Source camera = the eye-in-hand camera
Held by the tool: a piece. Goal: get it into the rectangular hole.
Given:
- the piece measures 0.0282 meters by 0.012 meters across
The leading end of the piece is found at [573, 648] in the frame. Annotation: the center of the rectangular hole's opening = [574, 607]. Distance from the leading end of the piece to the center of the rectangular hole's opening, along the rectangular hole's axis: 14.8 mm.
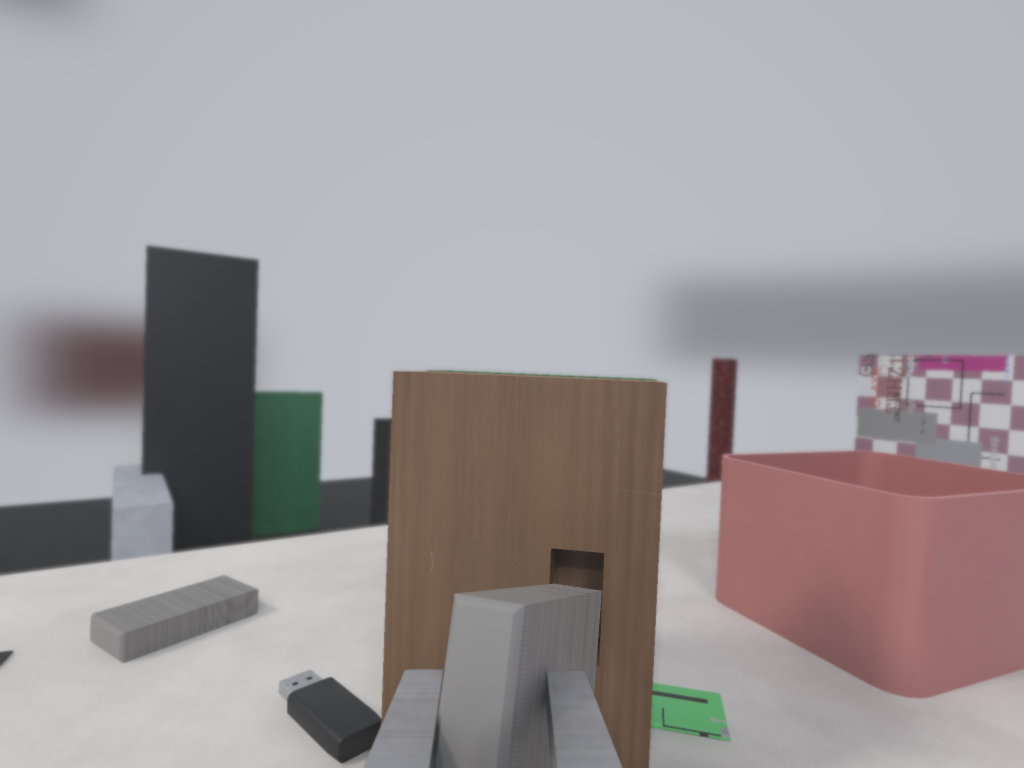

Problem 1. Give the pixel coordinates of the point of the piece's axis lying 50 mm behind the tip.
[495, 688]
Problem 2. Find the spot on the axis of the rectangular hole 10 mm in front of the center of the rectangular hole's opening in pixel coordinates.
[572, 623]
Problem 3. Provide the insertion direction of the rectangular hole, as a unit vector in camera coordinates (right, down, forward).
[0.16, -0.02, 0.99]
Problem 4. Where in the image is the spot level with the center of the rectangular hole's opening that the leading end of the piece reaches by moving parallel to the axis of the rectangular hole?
[576, 621]
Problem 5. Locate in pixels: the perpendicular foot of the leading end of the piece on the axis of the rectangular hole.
[571, 632]
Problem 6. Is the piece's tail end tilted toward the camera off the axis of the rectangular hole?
yes
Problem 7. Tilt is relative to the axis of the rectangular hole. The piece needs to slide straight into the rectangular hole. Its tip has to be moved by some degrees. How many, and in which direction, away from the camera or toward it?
17 degrees, toward the camera.
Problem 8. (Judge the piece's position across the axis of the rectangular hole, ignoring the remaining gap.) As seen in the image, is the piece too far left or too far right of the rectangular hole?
Too far right
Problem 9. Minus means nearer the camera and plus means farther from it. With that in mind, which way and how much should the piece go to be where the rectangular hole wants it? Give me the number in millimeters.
-4 mm
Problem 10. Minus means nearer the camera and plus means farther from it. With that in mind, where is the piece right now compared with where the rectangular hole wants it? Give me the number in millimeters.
+4 mm
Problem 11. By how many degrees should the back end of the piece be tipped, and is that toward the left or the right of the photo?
14°, toward the right.
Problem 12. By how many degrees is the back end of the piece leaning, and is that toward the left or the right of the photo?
14°, toward the left.
